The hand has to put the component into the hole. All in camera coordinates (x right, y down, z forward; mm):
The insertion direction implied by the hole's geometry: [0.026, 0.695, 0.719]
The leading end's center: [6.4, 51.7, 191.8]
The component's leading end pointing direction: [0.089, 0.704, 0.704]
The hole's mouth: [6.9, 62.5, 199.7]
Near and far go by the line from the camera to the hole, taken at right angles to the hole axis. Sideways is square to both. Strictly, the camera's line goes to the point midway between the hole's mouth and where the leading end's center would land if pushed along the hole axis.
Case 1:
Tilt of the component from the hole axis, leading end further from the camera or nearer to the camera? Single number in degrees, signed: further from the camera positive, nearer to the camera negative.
-1
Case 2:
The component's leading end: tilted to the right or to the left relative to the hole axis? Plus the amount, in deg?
right, 4°
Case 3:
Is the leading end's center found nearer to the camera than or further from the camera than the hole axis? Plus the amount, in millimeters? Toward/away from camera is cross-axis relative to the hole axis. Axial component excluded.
further, 2.2 mm
